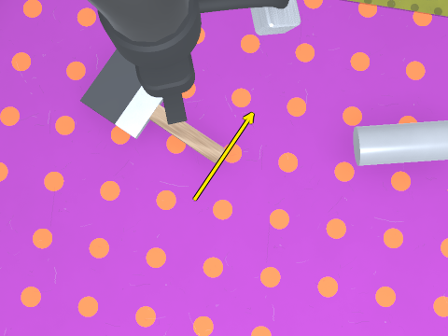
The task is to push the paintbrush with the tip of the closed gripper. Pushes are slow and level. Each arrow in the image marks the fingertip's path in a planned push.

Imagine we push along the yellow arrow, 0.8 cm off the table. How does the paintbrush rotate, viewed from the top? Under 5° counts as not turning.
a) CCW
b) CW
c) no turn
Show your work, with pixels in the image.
The push goes from [195, 198] to [252, 114].
In the image, it goes mostly up.
The center of mass is at [145, 106].
The push's line passes right of the center of mass.
Pushing up, right of the center of mass, turns it counterclockwise.
Answer: a
